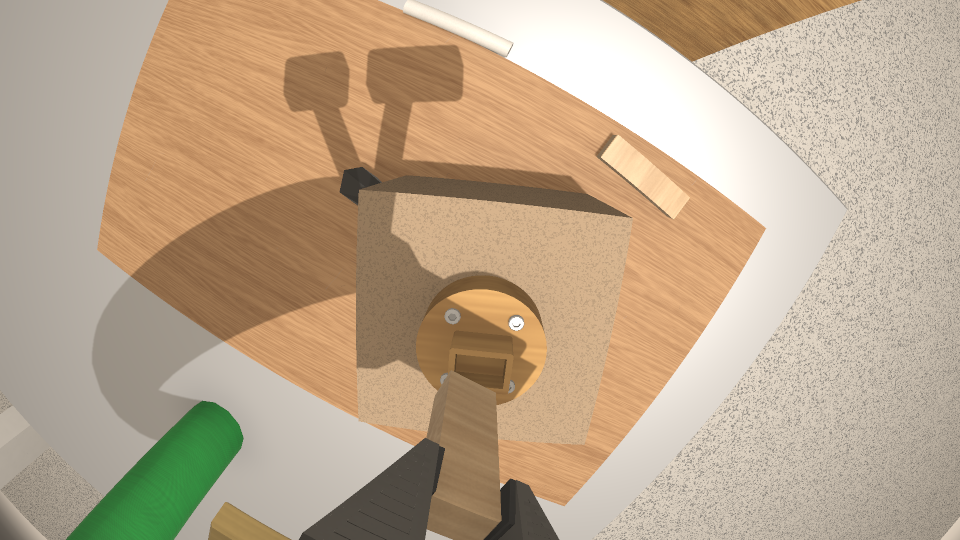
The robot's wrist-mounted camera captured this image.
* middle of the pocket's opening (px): (479, 372)
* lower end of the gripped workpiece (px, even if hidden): (465, 393)
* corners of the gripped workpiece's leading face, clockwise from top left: (451, 370), (494, 392), (478, 415), (436, 394)
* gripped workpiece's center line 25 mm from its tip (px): (462, 432)
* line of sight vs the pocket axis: 29.1 degrees
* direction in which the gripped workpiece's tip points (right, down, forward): [0.01, -0.24, 0.97]
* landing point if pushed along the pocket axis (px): (466, 381)
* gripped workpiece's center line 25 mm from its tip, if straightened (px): (459, 433)
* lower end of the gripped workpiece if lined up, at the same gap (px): (478, 384)
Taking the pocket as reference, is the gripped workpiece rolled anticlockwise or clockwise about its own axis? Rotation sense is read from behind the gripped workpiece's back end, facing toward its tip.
clockwise
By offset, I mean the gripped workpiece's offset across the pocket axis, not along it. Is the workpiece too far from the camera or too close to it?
Too far from the camera, by 4.9 mm.
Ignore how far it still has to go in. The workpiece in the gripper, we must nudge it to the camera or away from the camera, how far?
To the camera, 4.9 mm.
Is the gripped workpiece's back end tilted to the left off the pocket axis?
no
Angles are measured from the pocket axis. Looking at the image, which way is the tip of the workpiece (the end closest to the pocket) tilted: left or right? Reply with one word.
left
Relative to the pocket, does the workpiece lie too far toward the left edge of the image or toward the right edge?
It lies too far toward the left edge.
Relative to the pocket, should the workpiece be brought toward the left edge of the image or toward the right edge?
It should be brought toward the right edge.
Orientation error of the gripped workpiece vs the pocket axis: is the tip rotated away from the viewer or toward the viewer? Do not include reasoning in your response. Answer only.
away
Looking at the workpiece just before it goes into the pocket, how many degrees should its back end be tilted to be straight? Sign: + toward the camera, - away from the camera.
-1.9°
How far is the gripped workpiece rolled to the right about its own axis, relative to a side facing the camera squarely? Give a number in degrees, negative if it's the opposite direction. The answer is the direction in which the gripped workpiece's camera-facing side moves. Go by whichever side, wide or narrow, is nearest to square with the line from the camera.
25.2
